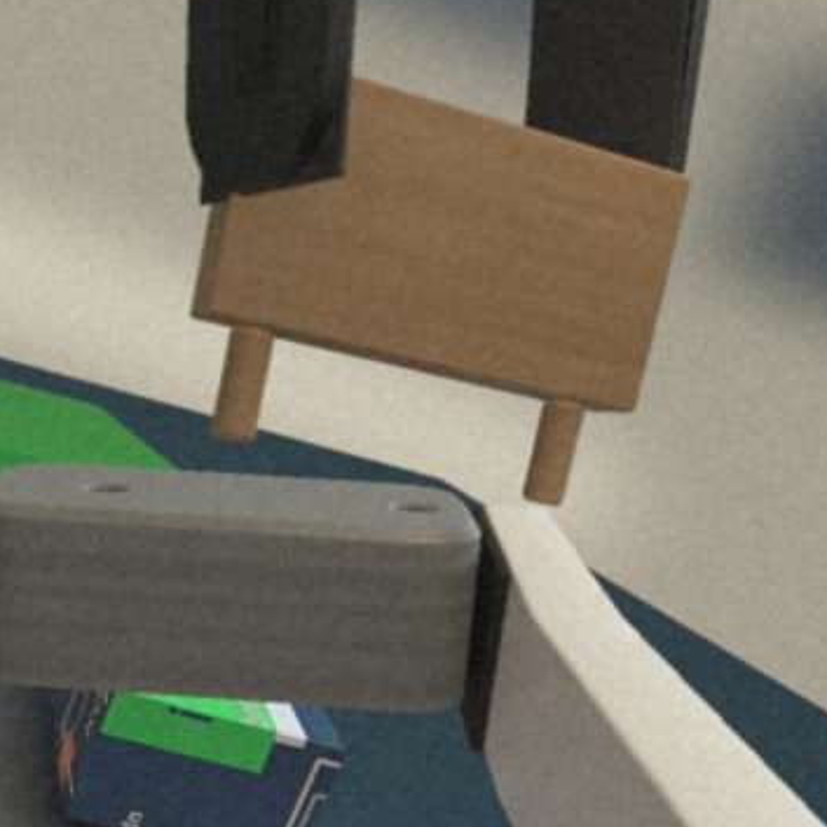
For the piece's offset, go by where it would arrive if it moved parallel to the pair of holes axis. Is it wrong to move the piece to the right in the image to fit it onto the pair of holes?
Yes
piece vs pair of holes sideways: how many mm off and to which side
14.1 mm, right
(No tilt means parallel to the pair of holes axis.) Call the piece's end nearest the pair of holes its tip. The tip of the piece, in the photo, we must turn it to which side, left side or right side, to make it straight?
right
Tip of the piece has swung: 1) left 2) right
1
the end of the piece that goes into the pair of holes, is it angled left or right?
left
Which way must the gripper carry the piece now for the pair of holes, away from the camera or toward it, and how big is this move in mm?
Away from the camera, 10.6 mm.
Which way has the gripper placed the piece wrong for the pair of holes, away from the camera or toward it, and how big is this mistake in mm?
Toward the camera, 10.6 mm.
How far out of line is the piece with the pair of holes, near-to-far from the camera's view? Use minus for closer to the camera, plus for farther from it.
-10.6 mm
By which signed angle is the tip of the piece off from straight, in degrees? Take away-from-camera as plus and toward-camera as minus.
-9°
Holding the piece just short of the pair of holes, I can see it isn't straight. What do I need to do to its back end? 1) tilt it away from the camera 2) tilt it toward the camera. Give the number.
2
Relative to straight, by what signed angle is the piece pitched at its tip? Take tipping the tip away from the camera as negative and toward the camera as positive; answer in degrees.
+9°
